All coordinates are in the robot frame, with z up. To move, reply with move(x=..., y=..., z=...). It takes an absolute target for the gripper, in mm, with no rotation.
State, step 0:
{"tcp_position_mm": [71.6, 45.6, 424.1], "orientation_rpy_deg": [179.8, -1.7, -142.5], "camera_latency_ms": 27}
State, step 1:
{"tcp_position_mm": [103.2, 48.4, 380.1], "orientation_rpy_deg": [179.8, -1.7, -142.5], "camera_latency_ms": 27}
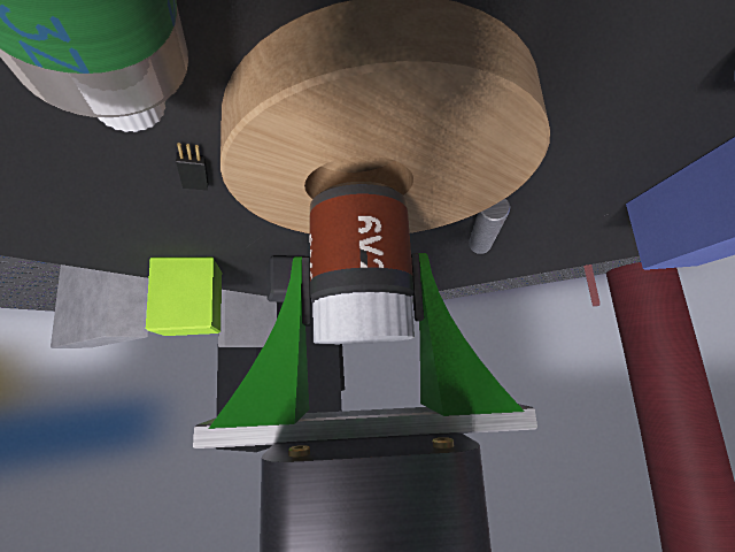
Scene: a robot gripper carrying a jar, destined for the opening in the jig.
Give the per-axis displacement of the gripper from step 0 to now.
[31.6, 2.8, -44.0]

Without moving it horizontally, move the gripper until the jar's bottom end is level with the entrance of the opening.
move(x=103.2, y=48.4, z=378.7)
